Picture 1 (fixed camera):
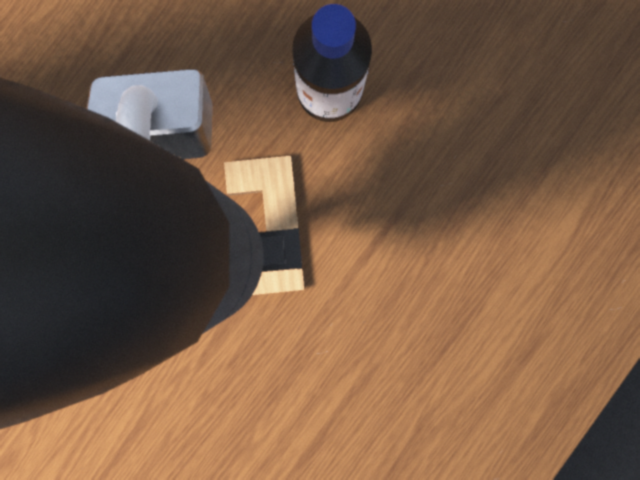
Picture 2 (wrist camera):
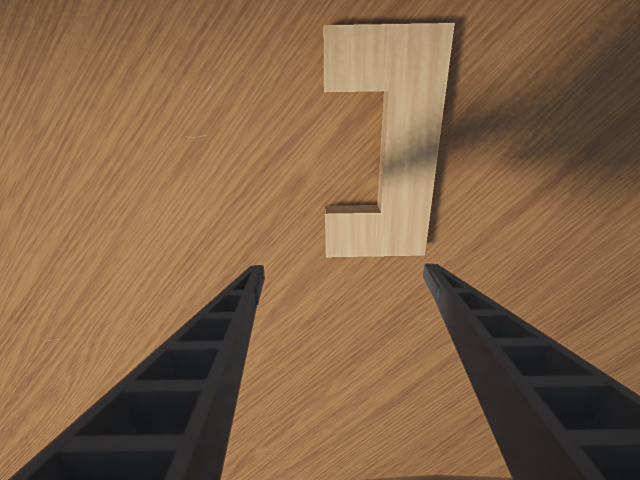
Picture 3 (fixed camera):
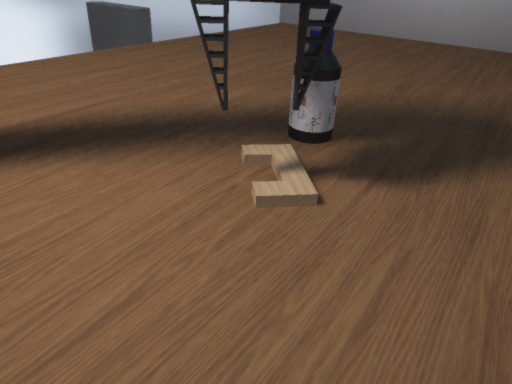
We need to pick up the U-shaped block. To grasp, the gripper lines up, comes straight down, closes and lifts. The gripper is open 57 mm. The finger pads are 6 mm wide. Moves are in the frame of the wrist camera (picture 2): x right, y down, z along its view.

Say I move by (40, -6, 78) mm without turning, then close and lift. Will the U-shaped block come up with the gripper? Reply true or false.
false

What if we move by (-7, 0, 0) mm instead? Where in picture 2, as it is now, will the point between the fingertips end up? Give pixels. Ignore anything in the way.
(323, 271)

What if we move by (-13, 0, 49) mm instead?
(310, 262)

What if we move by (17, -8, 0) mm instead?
(392, 248)
